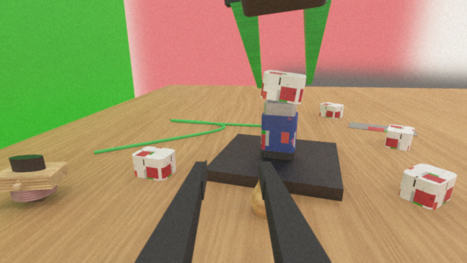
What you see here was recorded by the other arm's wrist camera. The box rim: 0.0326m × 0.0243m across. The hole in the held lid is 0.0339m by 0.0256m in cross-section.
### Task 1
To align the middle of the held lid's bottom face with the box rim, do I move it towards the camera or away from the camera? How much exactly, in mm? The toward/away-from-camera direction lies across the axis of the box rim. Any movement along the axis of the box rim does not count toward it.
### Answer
Can't tell exactly from this view: probably between 17 mm away and 40 mm away. I'd look again from closer, or from another side.
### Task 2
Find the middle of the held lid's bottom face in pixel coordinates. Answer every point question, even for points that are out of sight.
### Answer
(281, 98)
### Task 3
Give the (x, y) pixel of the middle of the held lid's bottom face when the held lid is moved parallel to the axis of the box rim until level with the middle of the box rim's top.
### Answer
(281, 107)
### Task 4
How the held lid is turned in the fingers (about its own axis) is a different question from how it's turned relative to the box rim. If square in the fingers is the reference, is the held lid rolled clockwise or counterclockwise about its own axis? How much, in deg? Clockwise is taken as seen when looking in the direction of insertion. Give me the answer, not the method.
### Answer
10 degrees clockwise
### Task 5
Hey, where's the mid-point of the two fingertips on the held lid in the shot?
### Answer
(284, 86)
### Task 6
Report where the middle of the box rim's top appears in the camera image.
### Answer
(280, 101)
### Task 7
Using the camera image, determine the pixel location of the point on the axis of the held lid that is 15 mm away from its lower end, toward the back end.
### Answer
(284, 83)
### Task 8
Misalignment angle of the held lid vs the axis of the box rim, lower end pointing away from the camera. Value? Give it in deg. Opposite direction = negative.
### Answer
1
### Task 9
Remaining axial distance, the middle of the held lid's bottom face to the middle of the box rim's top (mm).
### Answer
8 mm
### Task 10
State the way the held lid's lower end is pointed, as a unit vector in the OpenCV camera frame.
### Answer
[-0.10, 0.93, 0.35]
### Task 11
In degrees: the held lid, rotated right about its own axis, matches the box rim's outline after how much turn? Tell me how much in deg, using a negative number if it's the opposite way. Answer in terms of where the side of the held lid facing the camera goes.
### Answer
0
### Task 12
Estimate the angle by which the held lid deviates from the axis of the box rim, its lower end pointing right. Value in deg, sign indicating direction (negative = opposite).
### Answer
-6
